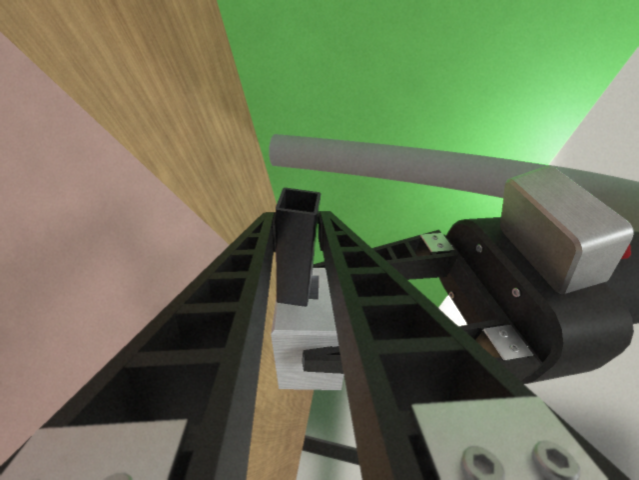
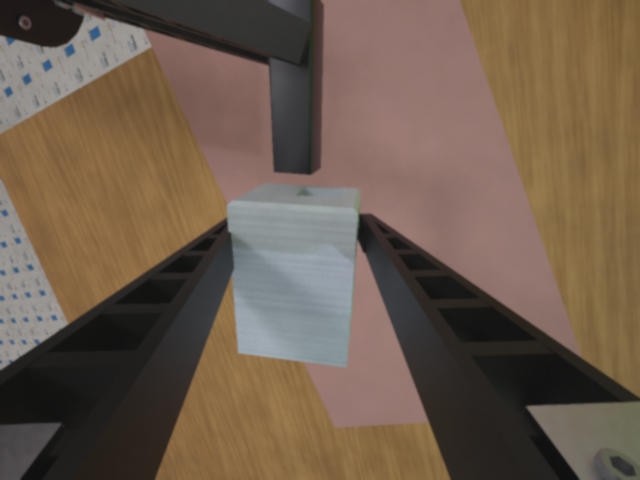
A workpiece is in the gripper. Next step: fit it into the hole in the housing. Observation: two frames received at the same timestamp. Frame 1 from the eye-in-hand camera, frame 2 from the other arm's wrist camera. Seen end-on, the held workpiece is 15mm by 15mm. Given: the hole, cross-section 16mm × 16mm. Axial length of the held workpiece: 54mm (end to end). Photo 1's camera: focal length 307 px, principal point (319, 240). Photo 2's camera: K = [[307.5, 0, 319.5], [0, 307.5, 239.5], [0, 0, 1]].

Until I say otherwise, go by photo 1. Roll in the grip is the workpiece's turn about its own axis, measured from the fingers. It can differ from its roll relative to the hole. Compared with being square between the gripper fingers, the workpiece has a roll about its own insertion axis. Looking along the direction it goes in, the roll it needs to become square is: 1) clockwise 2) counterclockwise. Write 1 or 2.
2

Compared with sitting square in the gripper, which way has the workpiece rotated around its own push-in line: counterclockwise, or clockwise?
It has rotated clockwise, by 10 degrees.

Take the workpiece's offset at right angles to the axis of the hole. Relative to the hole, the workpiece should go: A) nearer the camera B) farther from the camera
B

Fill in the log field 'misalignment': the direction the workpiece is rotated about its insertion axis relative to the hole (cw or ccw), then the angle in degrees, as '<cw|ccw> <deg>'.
cw 6

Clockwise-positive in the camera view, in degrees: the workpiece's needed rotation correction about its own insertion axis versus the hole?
-6°

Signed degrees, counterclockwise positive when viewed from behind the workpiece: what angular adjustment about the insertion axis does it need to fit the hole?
+6

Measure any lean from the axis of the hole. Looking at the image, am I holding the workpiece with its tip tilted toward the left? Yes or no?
Yes

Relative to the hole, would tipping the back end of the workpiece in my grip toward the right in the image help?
No

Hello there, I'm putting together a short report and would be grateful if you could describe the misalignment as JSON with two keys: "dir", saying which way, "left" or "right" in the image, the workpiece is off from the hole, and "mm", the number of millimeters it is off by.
{"dir": "left", "mm": 4.8}

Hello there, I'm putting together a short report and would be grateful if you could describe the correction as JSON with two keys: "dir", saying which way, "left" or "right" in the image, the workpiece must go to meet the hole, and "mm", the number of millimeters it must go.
{"dir": "right", "mm": 4.8}

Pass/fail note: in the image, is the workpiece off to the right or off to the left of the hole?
Off to the left
